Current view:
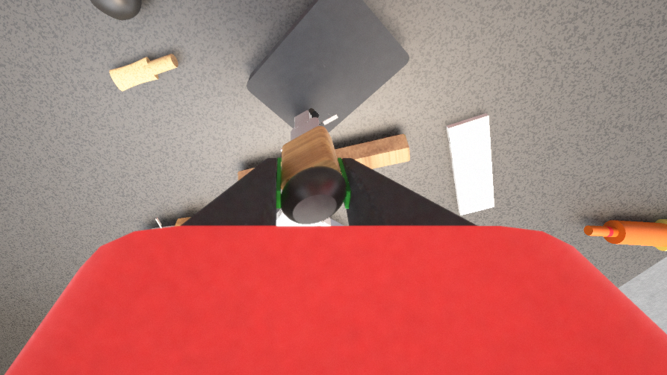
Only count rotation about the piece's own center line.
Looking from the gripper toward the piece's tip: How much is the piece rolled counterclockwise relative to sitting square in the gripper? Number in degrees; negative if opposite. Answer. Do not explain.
31
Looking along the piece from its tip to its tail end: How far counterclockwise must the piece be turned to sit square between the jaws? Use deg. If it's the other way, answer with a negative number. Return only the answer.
31
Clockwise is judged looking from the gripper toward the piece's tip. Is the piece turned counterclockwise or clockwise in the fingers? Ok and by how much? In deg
31° counterclockwise
